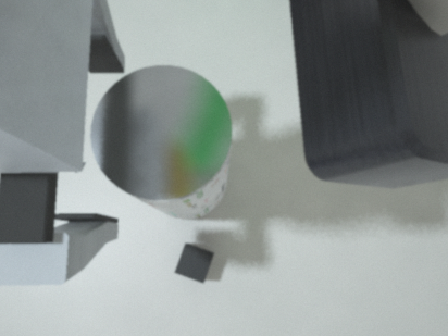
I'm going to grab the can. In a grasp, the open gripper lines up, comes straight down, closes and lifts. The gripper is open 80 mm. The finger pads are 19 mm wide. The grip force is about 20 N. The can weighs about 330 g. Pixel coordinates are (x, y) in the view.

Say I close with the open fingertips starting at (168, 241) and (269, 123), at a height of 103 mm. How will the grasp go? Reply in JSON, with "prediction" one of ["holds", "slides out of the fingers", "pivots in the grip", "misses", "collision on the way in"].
{"prediction": "slides out of the fingers"}
